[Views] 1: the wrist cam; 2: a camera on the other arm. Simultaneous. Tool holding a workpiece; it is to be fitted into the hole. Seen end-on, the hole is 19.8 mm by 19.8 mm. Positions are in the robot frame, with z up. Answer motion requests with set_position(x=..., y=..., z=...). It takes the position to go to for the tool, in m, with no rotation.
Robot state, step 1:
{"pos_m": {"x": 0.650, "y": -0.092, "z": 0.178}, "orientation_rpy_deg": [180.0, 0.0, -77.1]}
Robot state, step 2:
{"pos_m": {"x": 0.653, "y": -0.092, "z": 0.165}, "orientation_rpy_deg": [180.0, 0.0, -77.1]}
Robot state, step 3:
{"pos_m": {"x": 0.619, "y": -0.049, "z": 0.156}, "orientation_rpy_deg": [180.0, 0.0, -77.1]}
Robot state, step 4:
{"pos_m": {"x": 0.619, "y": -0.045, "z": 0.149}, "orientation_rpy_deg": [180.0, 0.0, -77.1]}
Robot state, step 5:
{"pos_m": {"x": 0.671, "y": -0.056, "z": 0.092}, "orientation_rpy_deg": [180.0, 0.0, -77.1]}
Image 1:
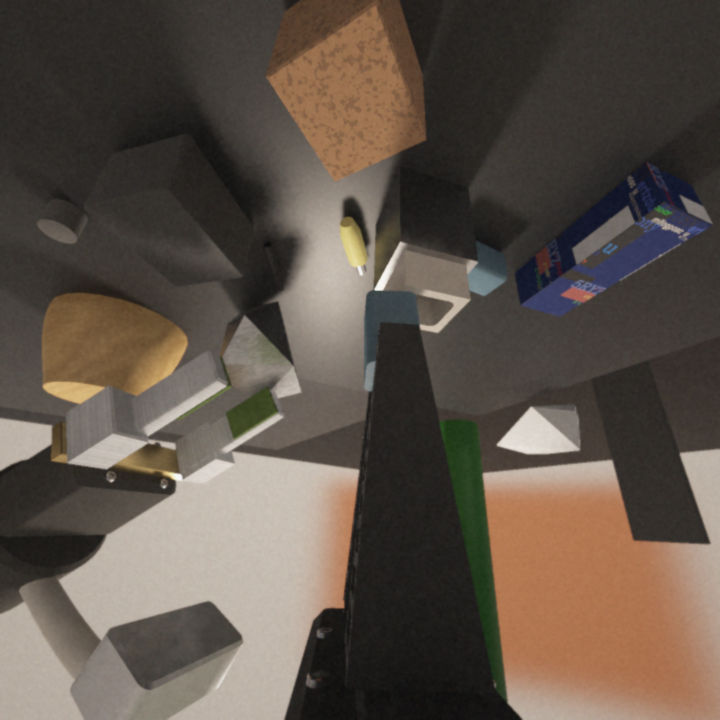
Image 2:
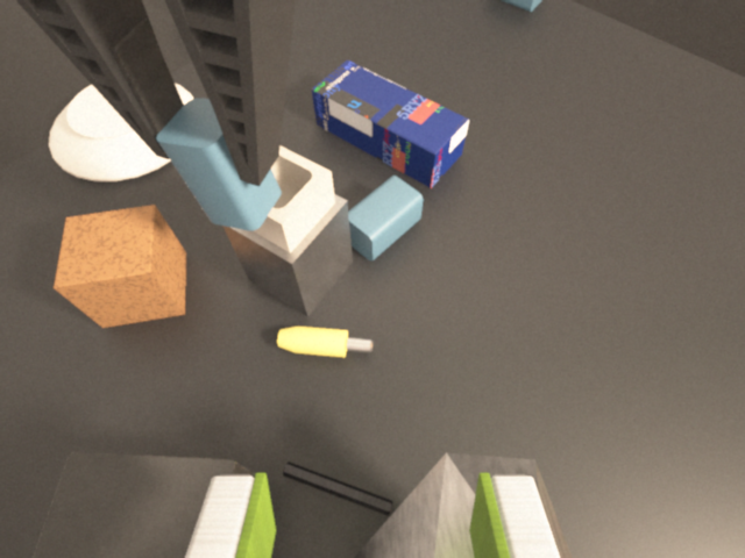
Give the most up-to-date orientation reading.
[180.0, 0.0, -77.1]
